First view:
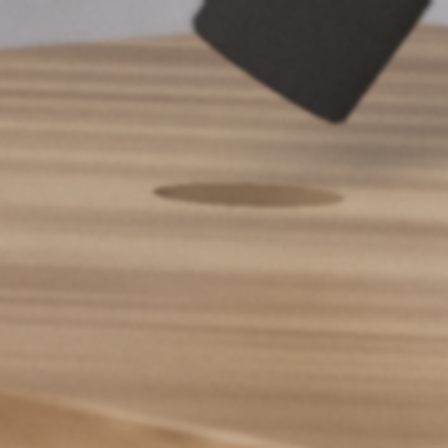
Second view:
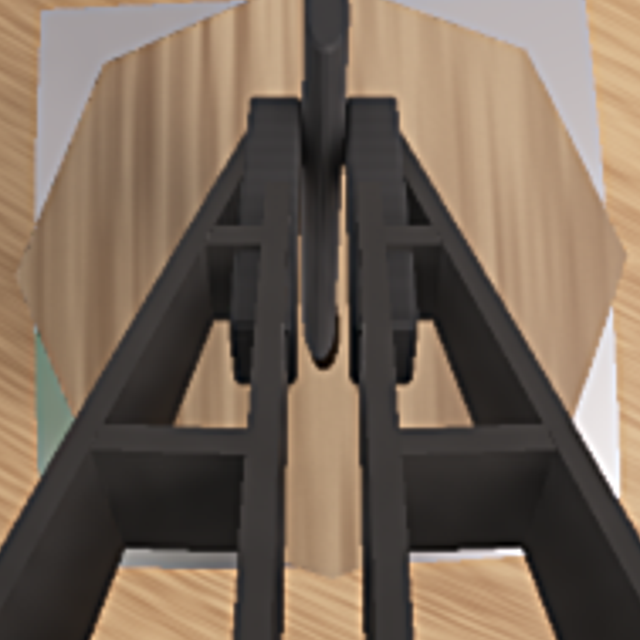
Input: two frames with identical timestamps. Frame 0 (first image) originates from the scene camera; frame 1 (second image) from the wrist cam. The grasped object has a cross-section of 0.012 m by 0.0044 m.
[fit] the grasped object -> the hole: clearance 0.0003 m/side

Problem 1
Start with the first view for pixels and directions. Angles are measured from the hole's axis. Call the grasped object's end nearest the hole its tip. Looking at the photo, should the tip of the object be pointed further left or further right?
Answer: It should be pointed further right.
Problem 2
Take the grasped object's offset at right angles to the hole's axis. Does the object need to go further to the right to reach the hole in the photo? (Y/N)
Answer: N
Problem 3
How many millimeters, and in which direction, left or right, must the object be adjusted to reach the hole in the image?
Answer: 0.7 mm, left
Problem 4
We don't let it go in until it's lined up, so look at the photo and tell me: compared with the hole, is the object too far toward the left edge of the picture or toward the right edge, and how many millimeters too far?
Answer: Toward the right edge, 0.7 mm
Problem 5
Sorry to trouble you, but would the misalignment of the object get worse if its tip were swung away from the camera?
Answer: Yes
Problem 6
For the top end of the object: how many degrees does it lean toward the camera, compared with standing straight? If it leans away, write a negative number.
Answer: +4°
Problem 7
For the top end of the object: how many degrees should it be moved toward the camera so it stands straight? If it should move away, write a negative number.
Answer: -4°
